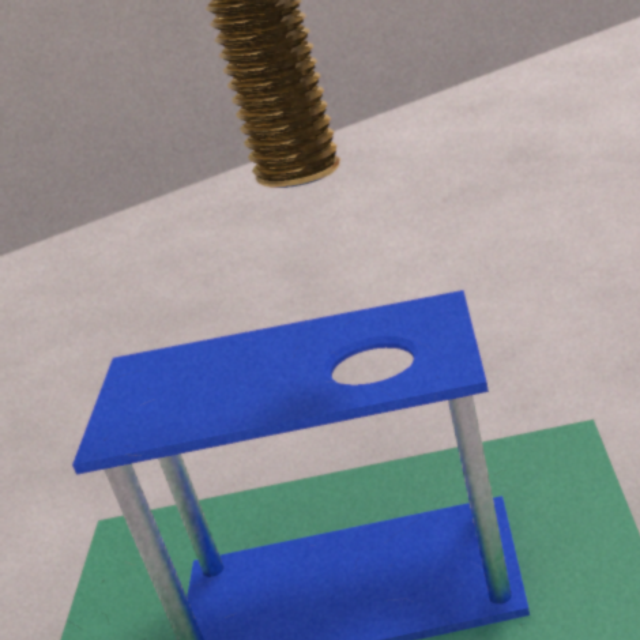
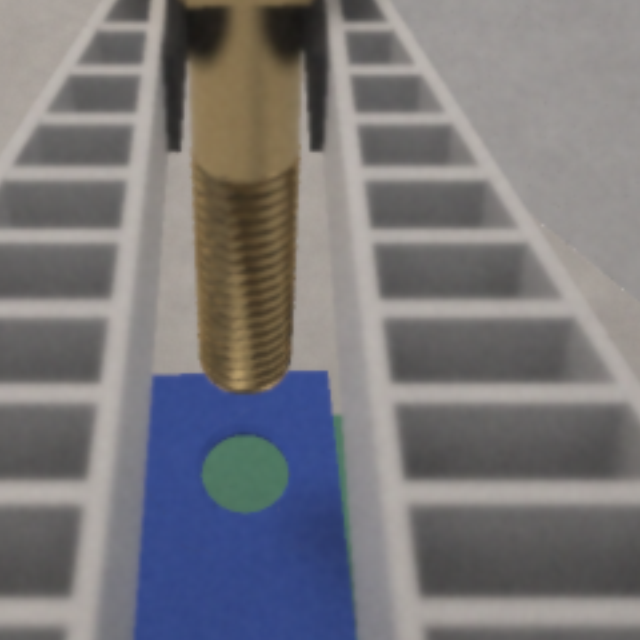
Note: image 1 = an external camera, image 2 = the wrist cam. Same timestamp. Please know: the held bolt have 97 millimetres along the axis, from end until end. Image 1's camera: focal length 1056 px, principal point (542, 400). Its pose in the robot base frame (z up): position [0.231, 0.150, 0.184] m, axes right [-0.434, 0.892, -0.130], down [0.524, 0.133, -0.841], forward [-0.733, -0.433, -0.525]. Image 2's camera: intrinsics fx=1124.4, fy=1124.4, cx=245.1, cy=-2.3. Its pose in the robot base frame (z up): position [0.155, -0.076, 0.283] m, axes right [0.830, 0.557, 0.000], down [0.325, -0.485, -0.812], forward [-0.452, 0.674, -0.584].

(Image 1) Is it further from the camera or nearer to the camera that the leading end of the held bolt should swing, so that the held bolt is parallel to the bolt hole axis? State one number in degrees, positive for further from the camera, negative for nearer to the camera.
0
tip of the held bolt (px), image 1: (298, 172)
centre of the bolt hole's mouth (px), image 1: (370, 359)
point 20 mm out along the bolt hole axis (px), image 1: (348, 269)
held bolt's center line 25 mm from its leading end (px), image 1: (261, 31)
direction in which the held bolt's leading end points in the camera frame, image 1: [0.13, 0.84, 0.52]
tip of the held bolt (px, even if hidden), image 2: (245, 357)
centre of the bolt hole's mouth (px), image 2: (245, 467)
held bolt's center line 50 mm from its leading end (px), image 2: (245, 137)
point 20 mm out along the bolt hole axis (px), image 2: (245, 405)
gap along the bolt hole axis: 40.2 mm
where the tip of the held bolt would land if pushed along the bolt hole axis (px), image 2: (245, 489)
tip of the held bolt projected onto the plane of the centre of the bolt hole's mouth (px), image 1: (348, 363)
